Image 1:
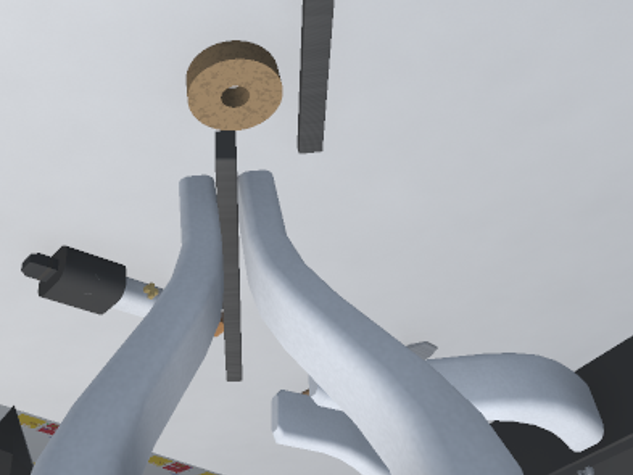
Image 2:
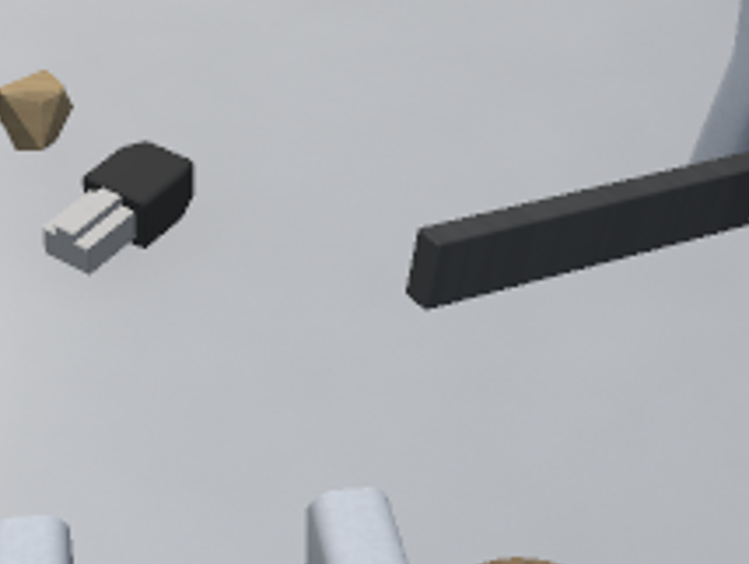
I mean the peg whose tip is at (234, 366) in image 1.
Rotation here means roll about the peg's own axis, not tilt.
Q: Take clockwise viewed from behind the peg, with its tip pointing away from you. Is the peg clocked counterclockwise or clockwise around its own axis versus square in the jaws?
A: clockwise
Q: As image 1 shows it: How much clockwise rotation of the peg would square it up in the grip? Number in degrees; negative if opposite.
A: -4.7
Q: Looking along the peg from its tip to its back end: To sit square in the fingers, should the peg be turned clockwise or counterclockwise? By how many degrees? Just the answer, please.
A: clockwise, 4.7°
